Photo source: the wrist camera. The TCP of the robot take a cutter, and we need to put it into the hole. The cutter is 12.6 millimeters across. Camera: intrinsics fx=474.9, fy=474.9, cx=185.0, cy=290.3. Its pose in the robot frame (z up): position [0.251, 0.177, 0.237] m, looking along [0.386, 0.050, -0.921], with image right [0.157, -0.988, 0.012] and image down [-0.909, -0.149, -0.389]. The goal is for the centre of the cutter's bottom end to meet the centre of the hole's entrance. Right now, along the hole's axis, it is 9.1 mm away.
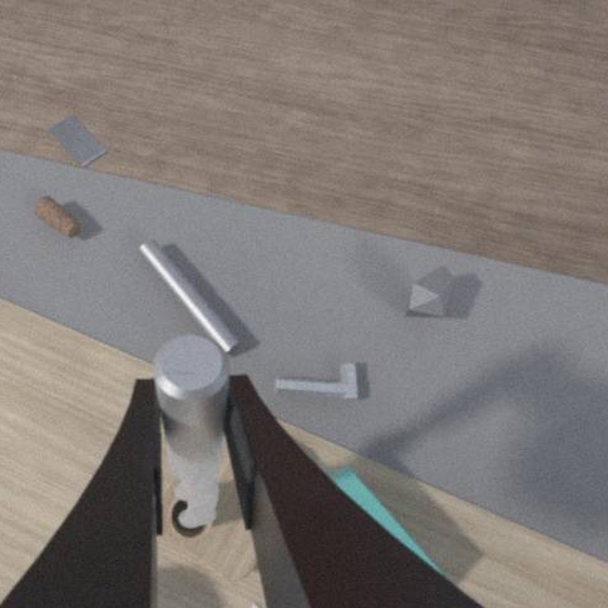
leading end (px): (197, 516)
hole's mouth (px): (190, 516)
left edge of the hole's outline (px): (171, 516)
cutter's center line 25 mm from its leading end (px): (196, 495)
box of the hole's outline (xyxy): [171, 495, 208, 537]
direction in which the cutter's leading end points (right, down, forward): [0.03, 0.62, 0.79]
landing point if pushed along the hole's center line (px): (196, 515)
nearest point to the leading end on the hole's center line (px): (190, 517)
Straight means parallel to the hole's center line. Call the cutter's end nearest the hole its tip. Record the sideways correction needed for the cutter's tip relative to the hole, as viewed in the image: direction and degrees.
Left, 2°
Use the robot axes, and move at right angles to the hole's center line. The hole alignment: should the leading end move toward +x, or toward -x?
-x
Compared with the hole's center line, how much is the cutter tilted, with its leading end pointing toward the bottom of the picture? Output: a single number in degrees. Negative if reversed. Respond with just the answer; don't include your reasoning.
15
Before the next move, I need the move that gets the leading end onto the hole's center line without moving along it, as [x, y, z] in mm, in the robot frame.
[-0.8, 2.2, 0.0]
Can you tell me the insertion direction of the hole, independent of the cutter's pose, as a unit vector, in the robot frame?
[0.00, 0.00, -1.00]
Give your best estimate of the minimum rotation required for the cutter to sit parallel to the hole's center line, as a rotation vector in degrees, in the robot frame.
[5, -15, 0]
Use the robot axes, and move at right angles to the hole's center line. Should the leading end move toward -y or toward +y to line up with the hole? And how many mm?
2.2 mm +y
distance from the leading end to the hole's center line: 2.4 mm
